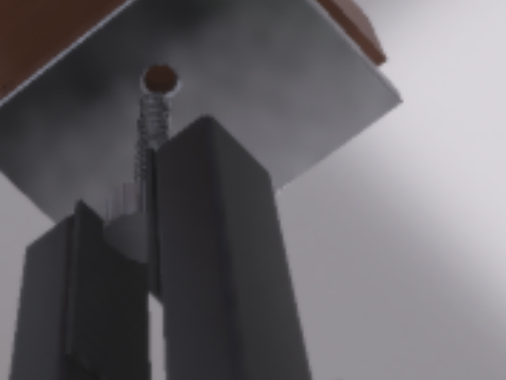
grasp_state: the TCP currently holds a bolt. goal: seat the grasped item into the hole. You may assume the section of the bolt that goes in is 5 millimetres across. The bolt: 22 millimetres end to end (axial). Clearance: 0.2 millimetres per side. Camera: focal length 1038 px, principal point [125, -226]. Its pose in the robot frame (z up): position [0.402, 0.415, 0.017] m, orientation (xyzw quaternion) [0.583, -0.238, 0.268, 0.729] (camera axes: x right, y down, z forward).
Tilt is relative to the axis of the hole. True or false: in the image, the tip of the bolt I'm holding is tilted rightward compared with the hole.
True
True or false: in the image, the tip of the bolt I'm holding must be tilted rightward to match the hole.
False
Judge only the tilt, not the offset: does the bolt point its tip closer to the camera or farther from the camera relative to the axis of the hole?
closer
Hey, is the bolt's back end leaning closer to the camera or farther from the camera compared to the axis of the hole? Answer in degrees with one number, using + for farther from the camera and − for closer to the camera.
17
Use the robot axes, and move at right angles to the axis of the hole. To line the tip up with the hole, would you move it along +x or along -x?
+x
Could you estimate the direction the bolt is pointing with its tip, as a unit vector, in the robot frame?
[0.40, -0.90, -0.18]
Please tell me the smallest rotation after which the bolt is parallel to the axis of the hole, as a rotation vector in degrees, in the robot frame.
[-10, -2, -15]
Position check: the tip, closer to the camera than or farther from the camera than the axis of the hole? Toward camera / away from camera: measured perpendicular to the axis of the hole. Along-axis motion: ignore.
farther
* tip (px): [155, 102]
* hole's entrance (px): [160, 81]
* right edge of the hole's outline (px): [178, 80]
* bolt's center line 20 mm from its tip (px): [148, 222]
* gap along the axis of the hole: 1.9 mm
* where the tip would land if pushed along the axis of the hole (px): [155, 94]
